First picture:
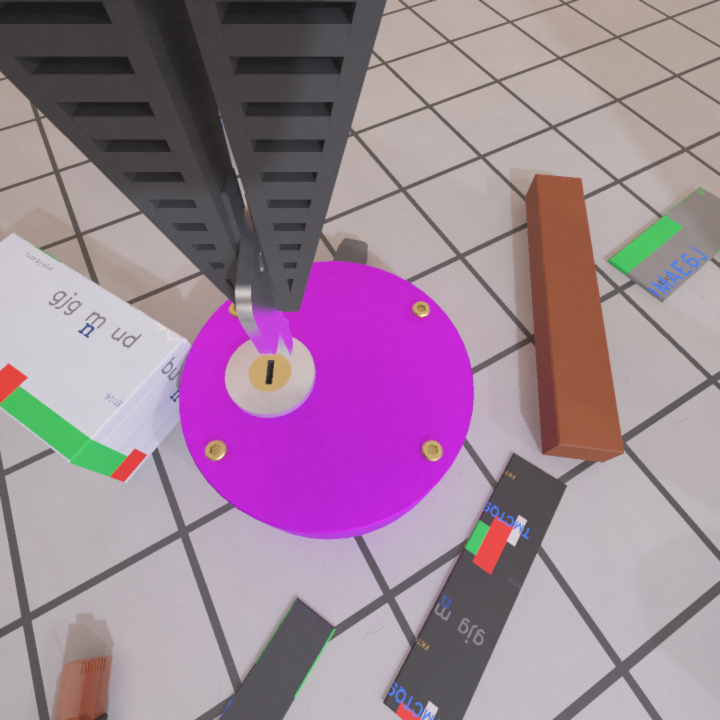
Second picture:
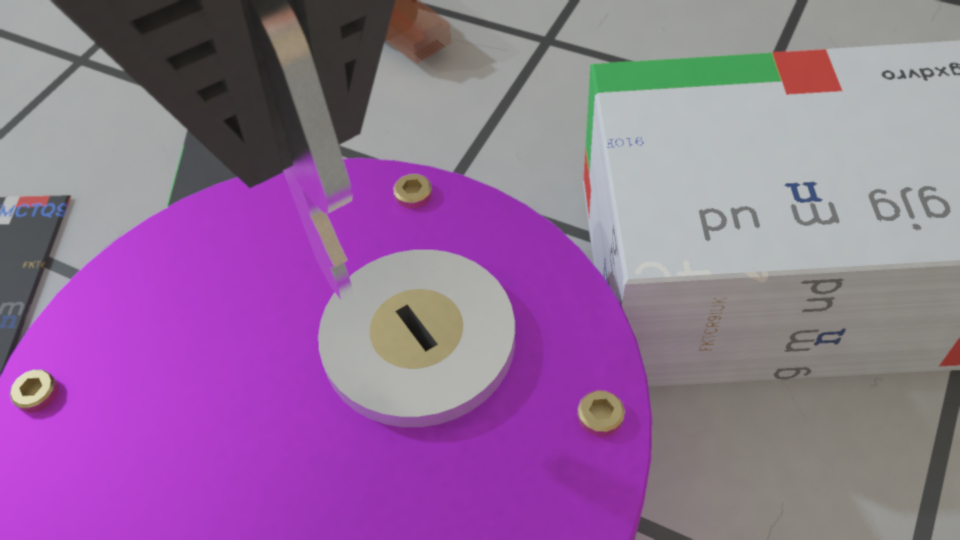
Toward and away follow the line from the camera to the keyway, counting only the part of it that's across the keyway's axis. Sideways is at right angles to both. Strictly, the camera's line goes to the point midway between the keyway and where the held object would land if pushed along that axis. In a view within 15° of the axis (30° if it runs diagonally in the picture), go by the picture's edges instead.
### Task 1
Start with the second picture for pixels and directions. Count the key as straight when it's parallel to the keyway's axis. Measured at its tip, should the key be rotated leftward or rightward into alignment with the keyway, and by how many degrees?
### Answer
Leftward, 1.9°

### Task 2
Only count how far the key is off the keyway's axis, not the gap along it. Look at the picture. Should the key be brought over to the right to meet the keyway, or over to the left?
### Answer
right

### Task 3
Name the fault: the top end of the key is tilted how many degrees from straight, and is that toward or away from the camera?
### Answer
6.0 degrees away from the camera

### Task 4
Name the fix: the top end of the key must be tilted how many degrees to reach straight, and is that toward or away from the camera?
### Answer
6.0 degrees toward the camera

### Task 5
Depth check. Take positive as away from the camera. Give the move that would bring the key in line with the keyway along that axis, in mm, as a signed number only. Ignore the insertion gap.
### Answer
+3.2

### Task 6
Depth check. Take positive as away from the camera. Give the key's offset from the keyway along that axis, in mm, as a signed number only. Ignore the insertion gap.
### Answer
-3.2
